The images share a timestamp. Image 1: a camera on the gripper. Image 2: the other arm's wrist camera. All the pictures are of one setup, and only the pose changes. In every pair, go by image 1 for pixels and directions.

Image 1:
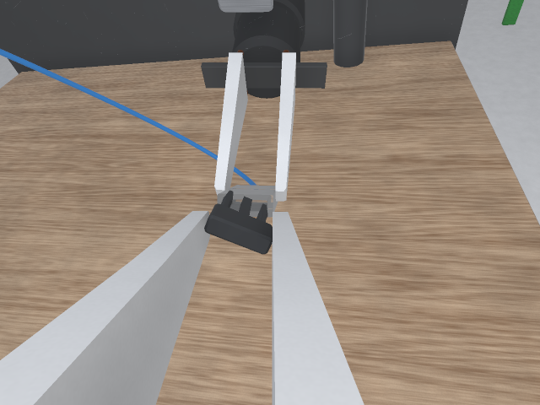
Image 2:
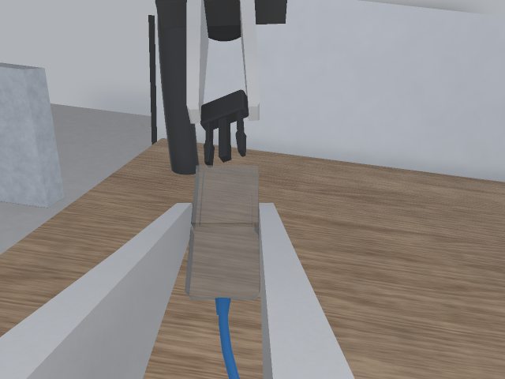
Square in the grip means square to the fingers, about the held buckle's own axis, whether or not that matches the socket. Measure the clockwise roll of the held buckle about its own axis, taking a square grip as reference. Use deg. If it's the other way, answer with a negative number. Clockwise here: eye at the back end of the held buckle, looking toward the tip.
23
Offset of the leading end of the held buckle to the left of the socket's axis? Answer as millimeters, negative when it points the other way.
-1.5
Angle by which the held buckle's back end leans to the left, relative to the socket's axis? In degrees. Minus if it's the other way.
-4
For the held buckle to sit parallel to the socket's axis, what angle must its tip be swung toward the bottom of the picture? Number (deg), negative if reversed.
10
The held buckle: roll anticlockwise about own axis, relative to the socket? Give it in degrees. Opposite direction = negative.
-23

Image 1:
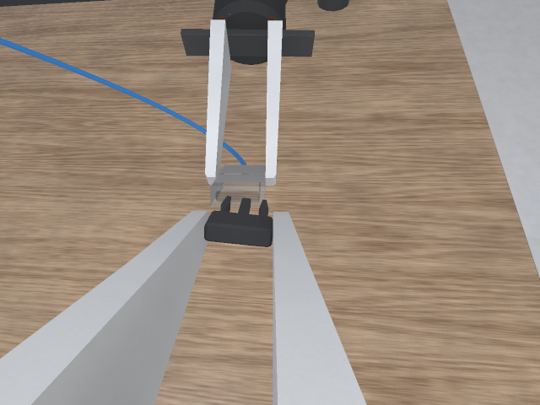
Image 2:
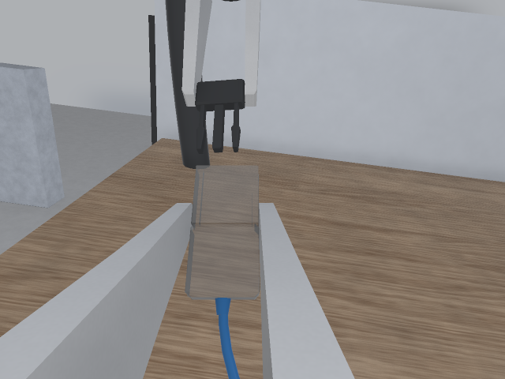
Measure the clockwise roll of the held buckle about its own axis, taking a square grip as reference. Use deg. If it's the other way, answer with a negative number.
6
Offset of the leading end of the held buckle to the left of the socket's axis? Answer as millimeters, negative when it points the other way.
-5.2
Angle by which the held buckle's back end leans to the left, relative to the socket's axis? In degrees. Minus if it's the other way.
0
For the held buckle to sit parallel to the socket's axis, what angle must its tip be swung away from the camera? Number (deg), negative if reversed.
-1
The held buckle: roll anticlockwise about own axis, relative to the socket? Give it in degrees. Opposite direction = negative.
-6

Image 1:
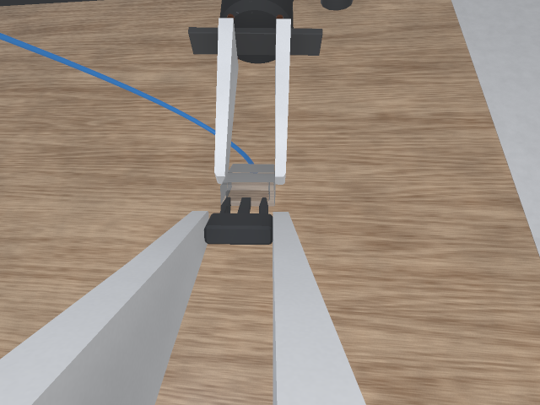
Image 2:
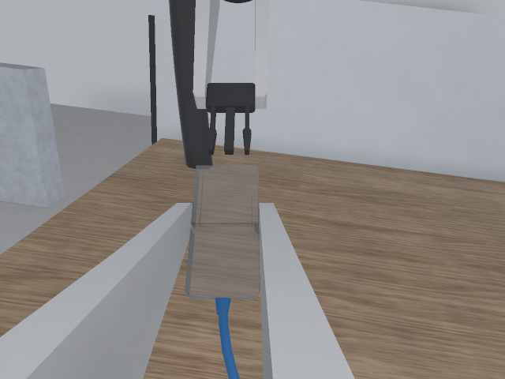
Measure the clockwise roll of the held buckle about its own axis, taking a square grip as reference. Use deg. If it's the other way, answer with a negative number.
0
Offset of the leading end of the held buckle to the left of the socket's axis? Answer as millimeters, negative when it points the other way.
0.0
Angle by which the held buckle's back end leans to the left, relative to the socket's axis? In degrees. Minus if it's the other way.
0
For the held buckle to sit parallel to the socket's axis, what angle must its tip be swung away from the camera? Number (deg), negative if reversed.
0
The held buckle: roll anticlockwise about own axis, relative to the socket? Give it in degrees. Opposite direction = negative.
0
